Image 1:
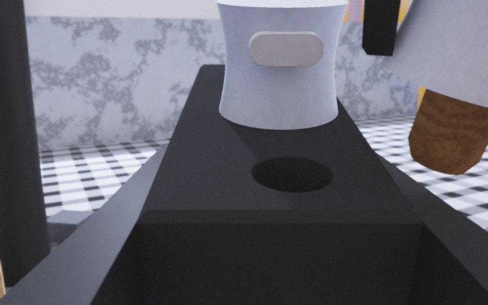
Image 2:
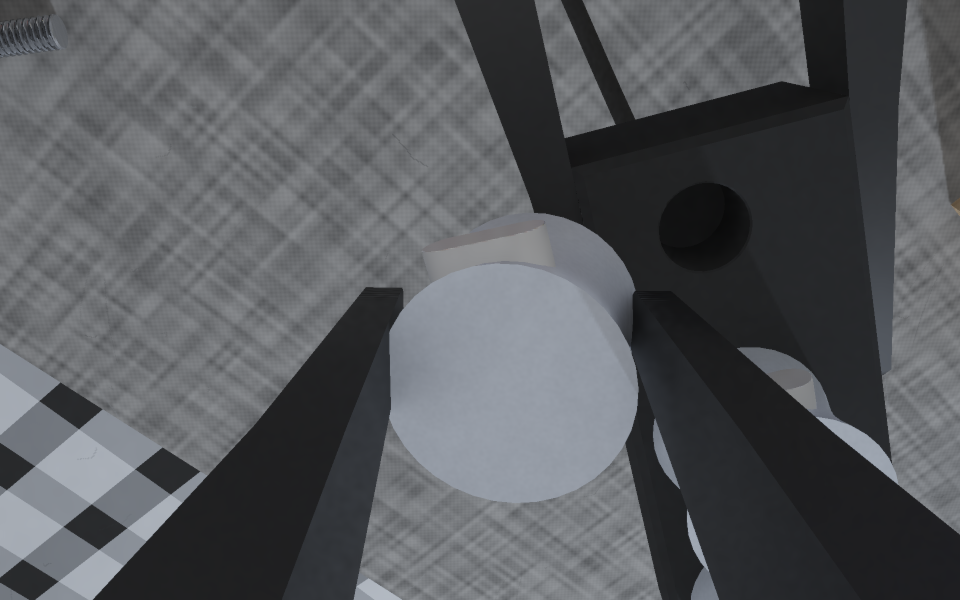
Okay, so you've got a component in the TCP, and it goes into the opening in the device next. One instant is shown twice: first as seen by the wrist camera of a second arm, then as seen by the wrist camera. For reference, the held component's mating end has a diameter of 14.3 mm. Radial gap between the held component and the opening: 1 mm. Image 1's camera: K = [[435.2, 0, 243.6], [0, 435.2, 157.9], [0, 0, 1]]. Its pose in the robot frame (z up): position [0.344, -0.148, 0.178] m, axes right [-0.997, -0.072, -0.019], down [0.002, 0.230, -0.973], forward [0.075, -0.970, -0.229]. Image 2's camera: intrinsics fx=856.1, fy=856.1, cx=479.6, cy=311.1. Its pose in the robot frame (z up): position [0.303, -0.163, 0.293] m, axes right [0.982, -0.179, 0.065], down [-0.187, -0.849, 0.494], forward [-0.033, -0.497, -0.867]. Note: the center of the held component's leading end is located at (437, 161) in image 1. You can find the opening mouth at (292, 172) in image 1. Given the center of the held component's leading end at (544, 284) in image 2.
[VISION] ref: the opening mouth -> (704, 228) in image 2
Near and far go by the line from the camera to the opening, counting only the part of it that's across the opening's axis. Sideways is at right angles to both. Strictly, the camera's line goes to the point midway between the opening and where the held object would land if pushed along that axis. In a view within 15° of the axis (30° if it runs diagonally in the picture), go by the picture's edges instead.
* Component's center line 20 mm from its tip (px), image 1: (476, 68)
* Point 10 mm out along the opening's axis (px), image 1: (294, 125)
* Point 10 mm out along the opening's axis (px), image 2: (719, 242)
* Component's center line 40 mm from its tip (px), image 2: (513, 369)
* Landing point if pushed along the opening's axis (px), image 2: (543, 282)
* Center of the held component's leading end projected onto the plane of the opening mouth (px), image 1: (436, 166)
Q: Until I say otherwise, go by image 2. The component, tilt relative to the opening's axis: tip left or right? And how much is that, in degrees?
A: Right, 9 degrees
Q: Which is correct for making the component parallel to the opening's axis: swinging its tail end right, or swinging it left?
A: Right
